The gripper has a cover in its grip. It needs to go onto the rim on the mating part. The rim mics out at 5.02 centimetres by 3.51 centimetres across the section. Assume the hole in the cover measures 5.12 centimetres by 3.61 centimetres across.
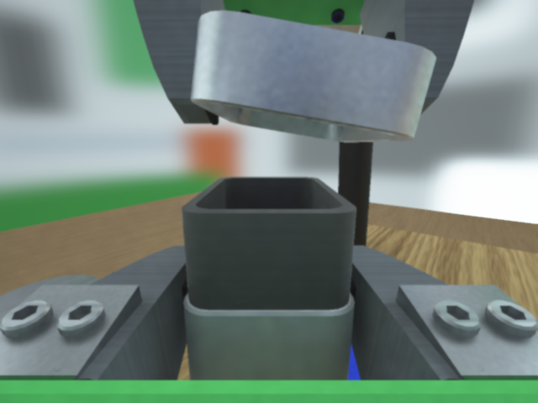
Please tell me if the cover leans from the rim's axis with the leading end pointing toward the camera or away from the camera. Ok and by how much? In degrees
toward, 1°
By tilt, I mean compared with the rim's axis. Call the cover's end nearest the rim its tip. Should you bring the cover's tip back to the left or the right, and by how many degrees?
The right, 10°
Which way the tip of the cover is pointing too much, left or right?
It points too much to the left.
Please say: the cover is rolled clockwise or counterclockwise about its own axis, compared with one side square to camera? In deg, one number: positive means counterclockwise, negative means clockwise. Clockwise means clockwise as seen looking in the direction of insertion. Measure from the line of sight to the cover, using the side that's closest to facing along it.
+3
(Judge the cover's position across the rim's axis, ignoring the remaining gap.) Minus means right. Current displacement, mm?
-6.4 mm
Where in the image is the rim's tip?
[268, 188]
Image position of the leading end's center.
[293, 128]
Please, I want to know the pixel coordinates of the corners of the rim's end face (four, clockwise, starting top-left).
[173, 213], [221, 176], [316, 176], [364, 213]
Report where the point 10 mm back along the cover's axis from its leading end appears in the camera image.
[300, 88]
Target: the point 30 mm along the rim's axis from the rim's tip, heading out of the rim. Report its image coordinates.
[268, 71]
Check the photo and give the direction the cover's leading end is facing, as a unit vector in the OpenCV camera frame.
[-0.17, 0.96, 0.21]
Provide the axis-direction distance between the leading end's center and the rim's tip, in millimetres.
16.1 mm
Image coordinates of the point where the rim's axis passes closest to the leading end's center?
[268, 128]
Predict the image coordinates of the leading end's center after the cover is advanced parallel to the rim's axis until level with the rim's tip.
[292, 189]
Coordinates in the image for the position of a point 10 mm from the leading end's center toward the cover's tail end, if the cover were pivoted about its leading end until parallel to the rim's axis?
[294, 87]
